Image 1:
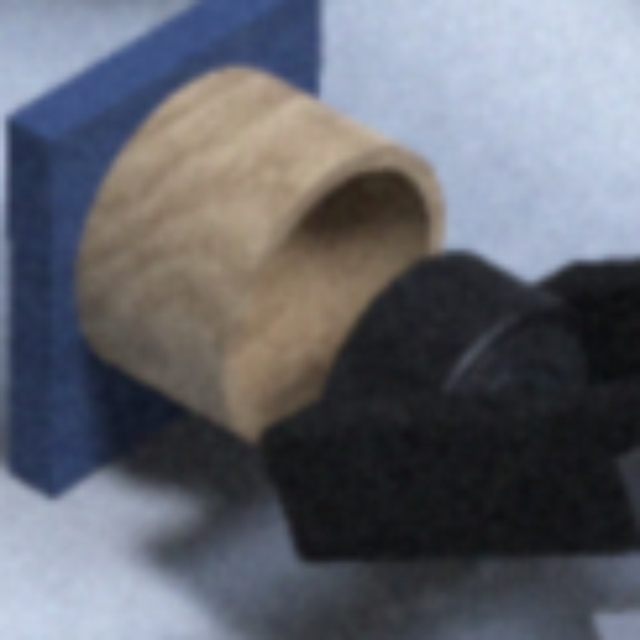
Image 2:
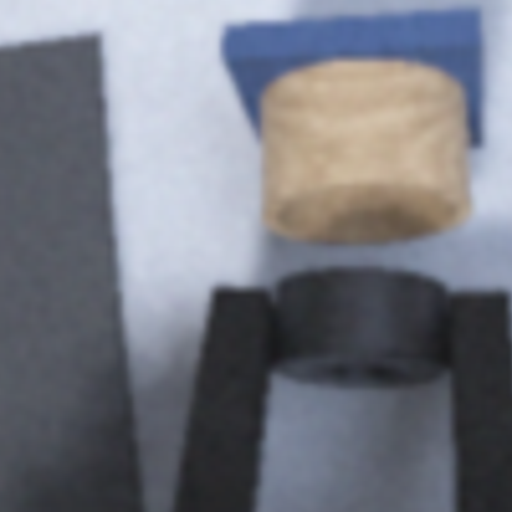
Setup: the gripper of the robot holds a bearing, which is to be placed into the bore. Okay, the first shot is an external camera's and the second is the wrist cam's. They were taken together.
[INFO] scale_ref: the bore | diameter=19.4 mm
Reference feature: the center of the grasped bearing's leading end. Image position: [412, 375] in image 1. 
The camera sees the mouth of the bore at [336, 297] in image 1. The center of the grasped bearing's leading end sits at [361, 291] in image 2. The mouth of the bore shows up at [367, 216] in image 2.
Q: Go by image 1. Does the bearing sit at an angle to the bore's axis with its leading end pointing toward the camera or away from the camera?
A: away
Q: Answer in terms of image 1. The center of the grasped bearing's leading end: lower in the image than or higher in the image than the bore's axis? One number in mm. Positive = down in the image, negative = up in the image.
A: 2.1
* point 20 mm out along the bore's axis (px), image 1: [562, 421]
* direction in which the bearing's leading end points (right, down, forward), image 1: [-0.74, -0.38, 0.56]
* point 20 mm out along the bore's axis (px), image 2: [375, 396]
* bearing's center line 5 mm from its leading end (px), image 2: [360, 335]
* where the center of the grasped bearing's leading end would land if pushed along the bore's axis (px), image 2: [358, 222]
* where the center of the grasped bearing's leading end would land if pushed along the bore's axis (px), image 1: [324, 327]
